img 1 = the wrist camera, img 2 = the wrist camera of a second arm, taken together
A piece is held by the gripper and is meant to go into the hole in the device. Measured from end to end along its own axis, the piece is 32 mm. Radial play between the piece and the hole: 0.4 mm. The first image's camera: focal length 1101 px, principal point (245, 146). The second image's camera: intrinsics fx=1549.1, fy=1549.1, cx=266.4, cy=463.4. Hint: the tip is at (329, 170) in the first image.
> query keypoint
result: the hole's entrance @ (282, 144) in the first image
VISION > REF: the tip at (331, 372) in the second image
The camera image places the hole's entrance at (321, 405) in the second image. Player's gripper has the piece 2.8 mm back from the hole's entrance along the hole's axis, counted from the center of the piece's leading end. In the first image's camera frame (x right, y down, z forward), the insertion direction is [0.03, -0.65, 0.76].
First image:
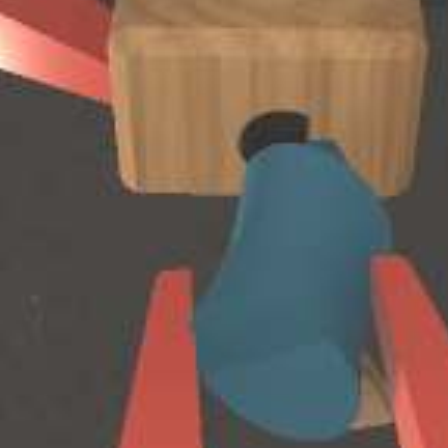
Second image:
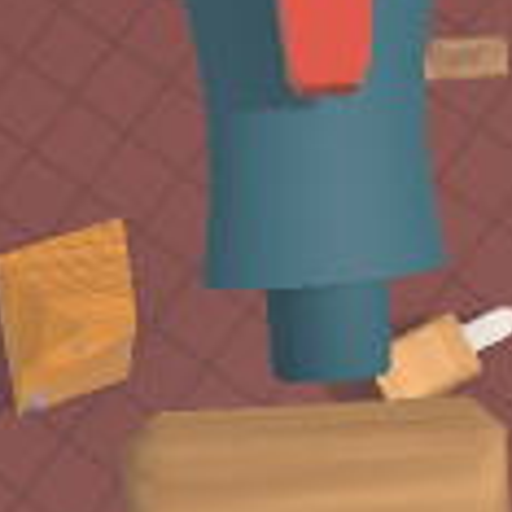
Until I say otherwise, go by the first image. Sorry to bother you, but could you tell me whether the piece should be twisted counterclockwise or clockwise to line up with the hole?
Clockwise
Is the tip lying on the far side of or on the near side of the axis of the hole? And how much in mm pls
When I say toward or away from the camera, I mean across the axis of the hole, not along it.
1.9 mm to the far side
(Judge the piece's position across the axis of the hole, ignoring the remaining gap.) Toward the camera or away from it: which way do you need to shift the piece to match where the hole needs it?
Toward
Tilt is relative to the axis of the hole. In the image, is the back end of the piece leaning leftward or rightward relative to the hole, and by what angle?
Leftward, 12°
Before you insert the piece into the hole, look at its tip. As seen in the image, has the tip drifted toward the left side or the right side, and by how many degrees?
The right side, 12 degrees
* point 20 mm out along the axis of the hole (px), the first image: (281, 261)
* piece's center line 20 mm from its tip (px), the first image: (297, 285)
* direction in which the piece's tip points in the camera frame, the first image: [0.23, -0.62, 0.75]
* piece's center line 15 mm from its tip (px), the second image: (321, 193)
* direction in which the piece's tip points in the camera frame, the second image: [0.06, 0.97, 0.23]
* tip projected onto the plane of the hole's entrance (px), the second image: (333, 405)
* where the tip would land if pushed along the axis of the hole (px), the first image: (328, 155)
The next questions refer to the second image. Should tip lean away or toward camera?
toward
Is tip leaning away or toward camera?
away
